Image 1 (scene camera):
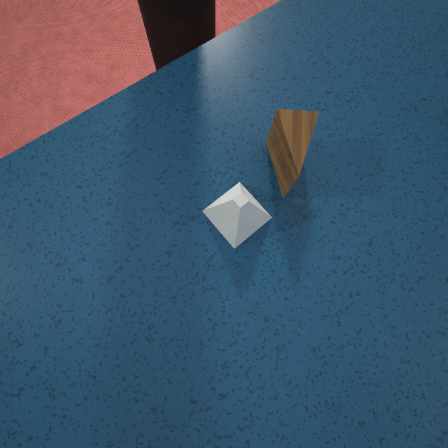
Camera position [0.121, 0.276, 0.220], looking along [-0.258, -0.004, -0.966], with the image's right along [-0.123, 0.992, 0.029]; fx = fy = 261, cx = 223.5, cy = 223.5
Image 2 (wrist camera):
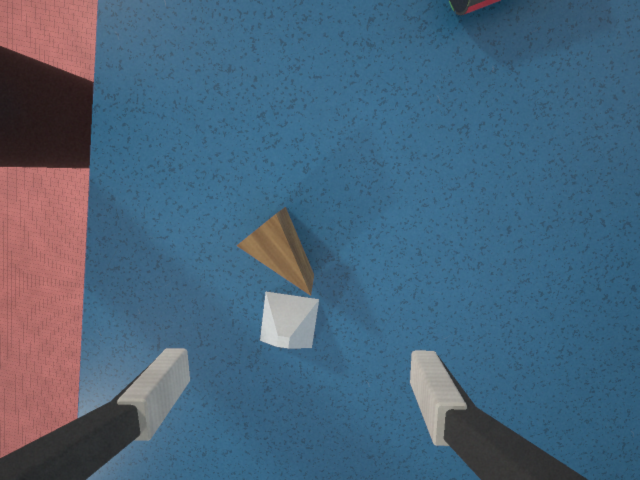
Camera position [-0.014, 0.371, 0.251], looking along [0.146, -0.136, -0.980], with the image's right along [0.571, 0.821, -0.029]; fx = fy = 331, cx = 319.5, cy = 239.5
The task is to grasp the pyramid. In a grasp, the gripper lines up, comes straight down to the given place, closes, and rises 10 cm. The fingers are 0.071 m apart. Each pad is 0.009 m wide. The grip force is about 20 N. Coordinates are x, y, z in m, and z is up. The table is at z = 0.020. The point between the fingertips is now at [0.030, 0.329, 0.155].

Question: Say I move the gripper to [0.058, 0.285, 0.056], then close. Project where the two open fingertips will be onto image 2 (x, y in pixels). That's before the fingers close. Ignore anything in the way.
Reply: [228, 345] and [338, 345]

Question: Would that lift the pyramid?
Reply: No
